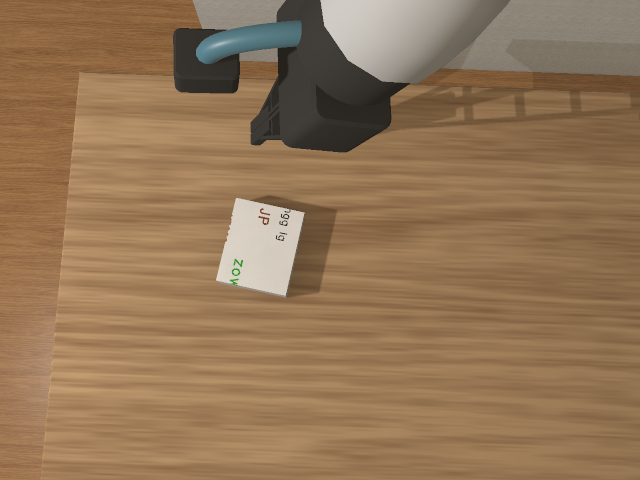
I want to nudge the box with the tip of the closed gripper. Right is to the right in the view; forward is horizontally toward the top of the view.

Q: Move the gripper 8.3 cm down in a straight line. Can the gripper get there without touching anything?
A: No.
